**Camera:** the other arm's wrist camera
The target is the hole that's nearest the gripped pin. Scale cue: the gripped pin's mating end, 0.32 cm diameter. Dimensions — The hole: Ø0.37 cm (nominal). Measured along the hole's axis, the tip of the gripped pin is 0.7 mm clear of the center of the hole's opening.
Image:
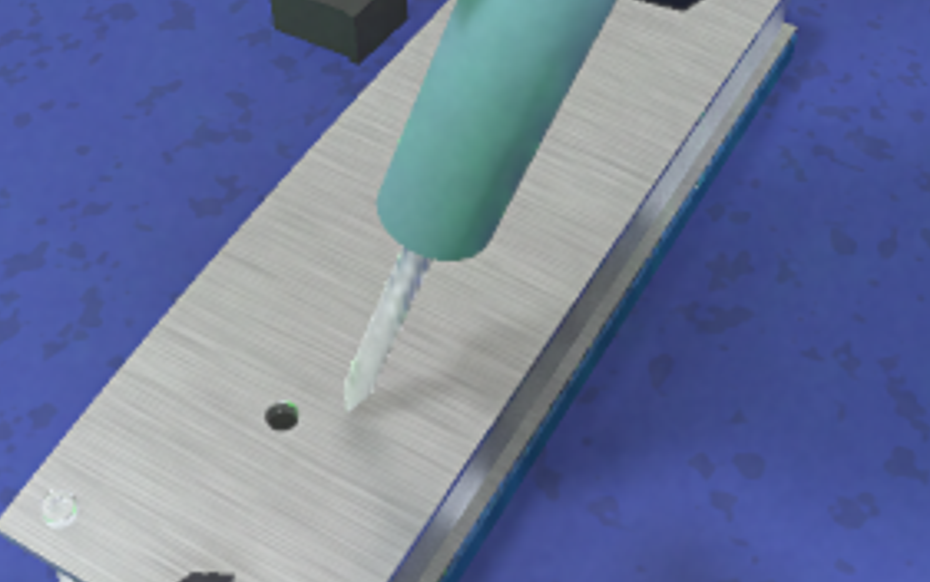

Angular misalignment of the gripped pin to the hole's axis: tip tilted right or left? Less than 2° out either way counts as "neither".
Left

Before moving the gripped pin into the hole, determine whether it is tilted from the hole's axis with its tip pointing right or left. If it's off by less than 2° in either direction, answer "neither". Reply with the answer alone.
Left

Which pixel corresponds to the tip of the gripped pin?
(347, 410)

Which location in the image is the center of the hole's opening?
(282, 416)

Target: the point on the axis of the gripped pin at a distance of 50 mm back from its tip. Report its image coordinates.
(489, 97)

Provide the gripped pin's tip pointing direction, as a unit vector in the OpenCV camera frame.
[-0.31, 0.43, 0.85]

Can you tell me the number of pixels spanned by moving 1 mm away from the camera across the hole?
7.4

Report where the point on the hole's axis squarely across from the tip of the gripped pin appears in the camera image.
(282, 412)

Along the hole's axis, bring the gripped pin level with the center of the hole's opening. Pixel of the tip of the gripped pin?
(347, 413)

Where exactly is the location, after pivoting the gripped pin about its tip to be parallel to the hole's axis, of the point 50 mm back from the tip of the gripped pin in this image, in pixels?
(340, 88)

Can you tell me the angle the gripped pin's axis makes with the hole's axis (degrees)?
14°
